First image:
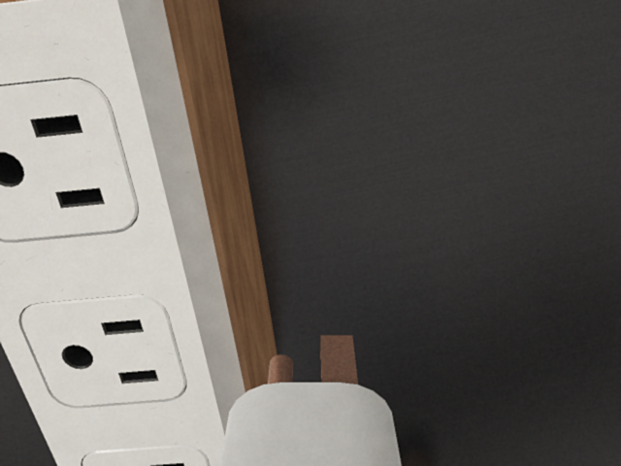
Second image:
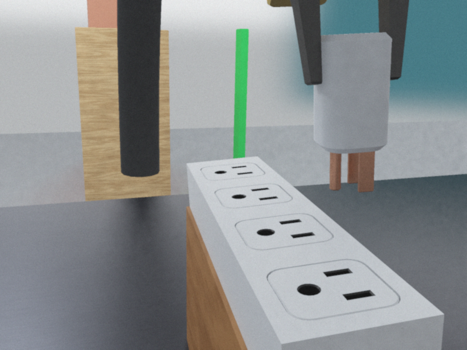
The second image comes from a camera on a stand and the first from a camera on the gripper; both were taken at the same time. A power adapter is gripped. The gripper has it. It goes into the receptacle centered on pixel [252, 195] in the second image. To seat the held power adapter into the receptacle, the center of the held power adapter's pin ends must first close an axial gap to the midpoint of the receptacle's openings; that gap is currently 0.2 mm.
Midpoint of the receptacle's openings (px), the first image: (105, 354)
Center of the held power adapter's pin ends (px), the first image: (310, 362)
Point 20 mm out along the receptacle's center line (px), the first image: (65, 433)
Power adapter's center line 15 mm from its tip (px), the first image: (310, 418)
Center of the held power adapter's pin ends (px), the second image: (348, 188)
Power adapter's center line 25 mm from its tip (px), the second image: (349, 130)
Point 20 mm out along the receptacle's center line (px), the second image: (250, 149)
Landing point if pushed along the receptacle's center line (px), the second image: (348, 188)
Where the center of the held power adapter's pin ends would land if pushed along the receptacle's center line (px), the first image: (310, 361)

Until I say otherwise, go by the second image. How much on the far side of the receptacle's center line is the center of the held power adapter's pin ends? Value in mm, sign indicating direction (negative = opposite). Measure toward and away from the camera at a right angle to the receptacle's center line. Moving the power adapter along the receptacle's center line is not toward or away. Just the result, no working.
8.4

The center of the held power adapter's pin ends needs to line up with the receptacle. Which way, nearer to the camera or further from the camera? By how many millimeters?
8.4 mm nearer

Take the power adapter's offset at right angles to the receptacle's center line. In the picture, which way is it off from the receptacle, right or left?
right

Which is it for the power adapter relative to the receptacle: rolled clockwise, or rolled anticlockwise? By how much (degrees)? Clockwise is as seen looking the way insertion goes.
6° clockwise

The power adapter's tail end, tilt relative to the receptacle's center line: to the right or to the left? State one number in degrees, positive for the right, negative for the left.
0
